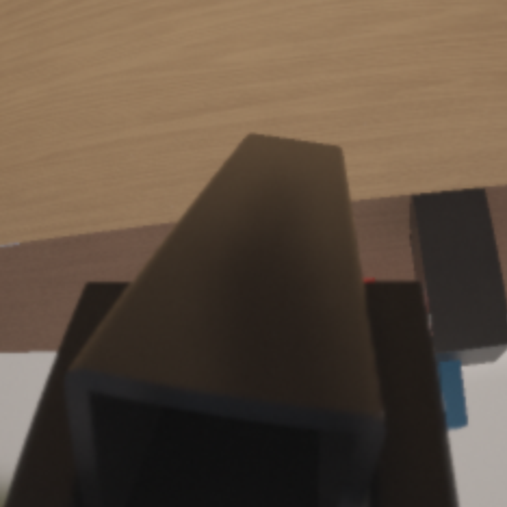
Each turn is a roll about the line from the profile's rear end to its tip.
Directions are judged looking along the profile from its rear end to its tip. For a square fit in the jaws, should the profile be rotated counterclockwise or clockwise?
Counterclockwise
